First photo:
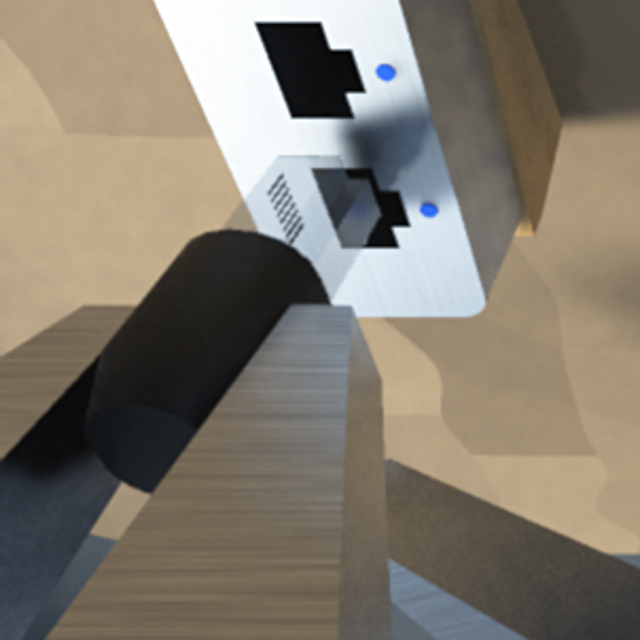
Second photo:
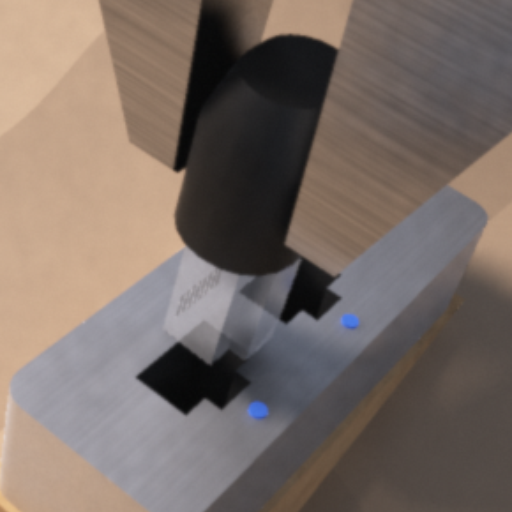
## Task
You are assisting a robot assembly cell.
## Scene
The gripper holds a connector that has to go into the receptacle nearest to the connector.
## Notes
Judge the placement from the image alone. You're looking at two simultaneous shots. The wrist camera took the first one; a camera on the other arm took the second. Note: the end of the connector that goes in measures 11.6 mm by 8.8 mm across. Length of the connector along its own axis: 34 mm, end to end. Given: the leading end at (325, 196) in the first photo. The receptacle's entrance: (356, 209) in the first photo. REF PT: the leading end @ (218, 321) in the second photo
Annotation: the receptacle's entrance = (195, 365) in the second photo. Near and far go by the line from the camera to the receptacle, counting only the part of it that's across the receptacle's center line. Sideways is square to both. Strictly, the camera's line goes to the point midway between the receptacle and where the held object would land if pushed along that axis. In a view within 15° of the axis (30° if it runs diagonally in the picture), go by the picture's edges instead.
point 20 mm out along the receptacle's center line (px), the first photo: (273, 336)
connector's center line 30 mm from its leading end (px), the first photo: (181, 413)
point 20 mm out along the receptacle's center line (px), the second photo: (231, 231)
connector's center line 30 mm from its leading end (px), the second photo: (287, 106)
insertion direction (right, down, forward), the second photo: [-0.19, 0.74, 0.65]
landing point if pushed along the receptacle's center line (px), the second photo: (213, 340)
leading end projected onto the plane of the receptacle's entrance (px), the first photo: (337, 179)
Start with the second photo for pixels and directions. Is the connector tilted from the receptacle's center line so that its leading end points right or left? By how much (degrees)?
left, 1°
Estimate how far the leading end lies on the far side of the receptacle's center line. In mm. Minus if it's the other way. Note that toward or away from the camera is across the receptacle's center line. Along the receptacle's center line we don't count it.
4
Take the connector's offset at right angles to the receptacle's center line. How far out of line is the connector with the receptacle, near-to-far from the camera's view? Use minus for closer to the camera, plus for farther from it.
+4 mm
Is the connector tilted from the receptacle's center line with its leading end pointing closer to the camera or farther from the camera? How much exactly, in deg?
farther, 1°
